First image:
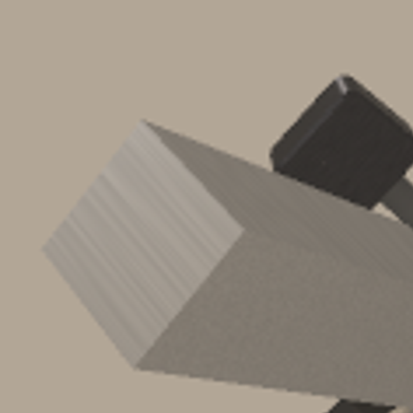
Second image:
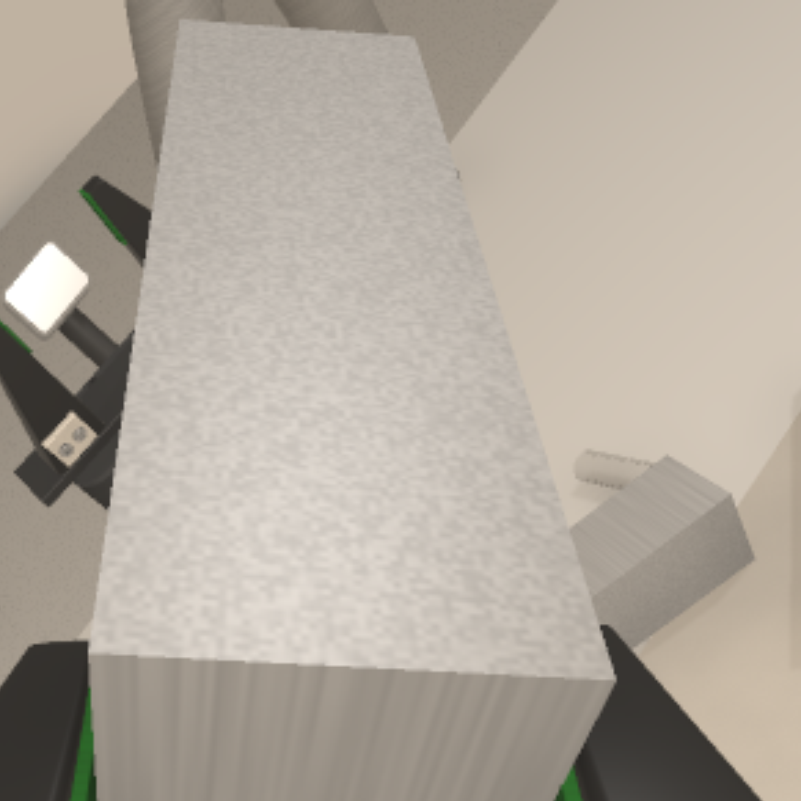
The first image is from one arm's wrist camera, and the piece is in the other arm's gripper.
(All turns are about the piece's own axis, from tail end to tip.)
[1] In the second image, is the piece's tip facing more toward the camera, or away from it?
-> away
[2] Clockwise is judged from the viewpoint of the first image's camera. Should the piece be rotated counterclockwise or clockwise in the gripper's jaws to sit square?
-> clockwise
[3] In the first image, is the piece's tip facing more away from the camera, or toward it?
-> toward
